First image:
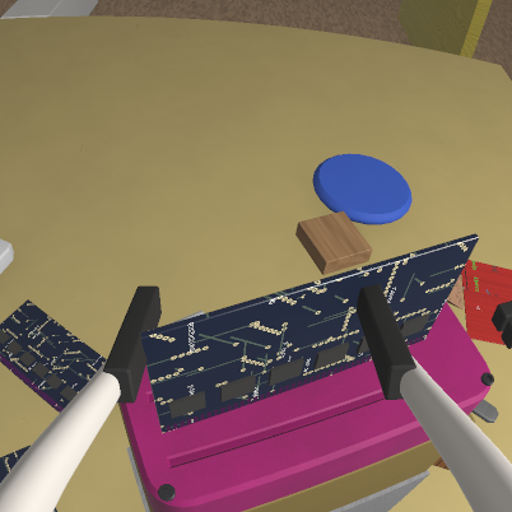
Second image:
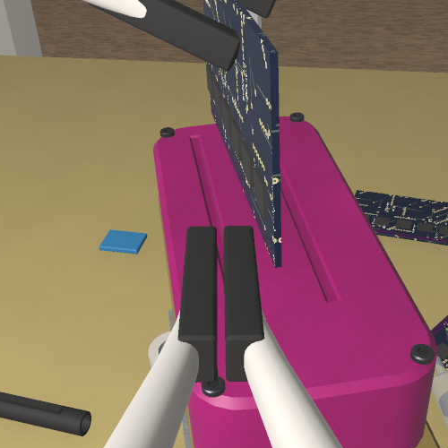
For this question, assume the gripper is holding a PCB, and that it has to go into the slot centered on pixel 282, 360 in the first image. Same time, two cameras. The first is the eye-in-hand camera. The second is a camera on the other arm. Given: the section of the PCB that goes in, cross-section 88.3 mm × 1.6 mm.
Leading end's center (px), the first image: (303, 382)
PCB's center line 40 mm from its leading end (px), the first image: (326, 302)
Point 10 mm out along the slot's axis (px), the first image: (287, 343)
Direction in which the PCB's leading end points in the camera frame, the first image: [-0.08, 0.61, 0.79]
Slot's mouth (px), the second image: (290, 198)
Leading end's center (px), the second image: (240, 176)
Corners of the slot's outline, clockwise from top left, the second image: (258, 130), (265, 129), (336, 294), (326, 296)
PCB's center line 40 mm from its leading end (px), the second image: (232, 30)
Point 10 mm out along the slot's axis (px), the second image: (290, 167)
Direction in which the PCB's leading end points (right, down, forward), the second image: [0.05, 0.83, 0.56]
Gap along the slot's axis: 9.2 mm
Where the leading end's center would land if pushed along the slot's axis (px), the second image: (241, 204)
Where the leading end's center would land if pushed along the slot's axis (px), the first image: (298, 397)
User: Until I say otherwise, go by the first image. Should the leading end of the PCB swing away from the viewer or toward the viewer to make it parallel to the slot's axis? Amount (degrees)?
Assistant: Toward, 1 degree
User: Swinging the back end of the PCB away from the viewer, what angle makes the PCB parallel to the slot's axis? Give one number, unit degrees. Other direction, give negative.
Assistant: 1
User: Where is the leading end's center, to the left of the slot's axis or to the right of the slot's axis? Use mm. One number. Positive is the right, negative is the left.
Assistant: 8.4
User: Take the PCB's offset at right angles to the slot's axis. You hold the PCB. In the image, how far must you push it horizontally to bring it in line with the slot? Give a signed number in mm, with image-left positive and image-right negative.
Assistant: +8.4 mm
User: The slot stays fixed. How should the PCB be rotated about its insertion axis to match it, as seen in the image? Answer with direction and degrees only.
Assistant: clockwise 2 degrees
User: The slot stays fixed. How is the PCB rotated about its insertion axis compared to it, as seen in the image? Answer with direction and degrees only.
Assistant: counterclockwise 2 degrees
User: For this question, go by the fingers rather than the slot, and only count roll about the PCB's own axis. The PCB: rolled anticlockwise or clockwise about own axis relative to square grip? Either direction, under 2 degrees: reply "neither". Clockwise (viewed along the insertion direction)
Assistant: Anticlockwise
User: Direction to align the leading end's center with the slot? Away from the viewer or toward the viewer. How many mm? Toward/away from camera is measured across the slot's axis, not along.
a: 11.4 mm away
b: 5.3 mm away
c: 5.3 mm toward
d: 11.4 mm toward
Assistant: a
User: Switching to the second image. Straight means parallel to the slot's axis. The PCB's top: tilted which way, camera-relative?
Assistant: Away from the camera.
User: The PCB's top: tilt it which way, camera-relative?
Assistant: Toward the camera.
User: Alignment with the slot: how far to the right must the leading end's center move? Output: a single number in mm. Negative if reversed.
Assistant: 13.9
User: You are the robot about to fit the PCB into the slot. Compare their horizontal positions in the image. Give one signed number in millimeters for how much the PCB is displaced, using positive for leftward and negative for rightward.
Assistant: +13.9 mm
